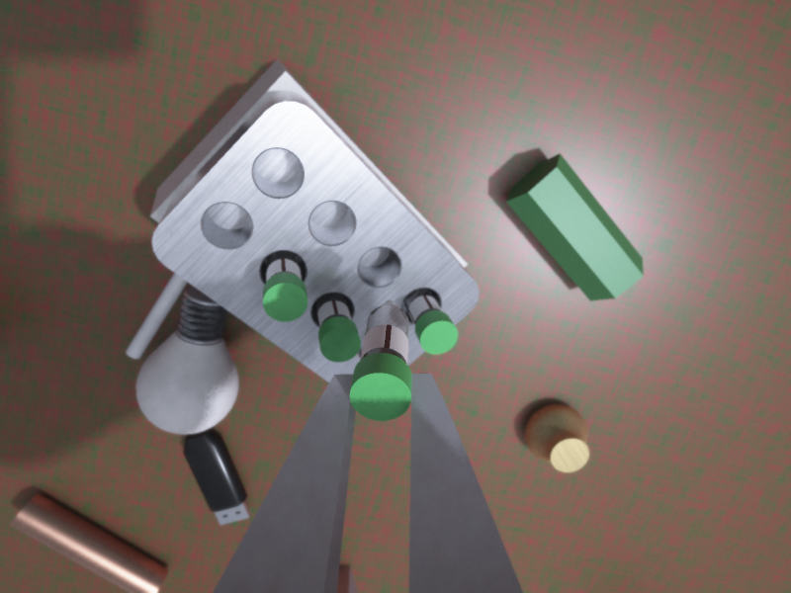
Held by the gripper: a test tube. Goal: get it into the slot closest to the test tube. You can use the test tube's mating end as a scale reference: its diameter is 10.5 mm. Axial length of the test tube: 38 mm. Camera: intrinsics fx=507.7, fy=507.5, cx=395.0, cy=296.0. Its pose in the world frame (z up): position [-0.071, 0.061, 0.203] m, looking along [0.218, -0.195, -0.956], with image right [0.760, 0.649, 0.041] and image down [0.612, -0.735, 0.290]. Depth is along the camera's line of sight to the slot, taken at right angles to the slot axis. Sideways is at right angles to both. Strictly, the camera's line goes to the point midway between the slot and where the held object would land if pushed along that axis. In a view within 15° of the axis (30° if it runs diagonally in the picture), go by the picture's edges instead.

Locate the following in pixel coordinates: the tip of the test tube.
[390, 304]
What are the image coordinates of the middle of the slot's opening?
[379, 267]
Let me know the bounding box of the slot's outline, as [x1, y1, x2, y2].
[359, 248, 400, 286]
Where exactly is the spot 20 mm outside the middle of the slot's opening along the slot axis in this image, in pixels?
[392, 294]
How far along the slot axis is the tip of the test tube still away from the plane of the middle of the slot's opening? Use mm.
36 mm
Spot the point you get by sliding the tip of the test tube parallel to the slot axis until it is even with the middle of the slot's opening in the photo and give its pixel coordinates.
[367, 253]
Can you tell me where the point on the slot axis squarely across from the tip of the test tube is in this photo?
[404, 320]
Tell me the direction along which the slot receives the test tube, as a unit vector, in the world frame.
[-0.26, 0.03, -0.97]
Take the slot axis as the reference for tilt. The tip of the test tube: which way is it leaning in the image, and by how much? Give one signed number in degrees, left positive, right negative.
-14°
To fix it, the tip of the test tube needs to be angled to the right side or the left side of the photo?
It needs to be angled to the left side.
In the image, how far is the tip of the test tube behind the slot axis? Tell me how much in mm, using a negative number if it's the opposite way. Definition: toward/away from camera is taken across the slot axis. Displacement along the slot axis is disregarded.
-7
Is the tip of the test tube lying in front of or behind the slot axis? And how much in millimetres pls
7 mm in front
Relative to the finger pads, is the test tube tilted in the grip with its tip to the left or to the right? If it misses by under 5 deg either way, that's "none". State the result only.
none
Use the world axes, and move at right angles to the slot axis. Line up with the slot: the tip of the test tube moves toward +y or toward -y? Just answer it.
-y
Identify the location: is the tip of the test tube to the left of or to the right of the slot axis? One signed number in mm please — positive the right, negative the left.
-2
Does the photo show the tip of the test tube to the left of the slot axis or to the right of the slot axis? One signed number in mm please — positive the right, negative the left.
-2
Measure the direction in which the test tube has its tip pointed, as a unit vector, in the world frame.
[-0.08, 0.22, -0.97]
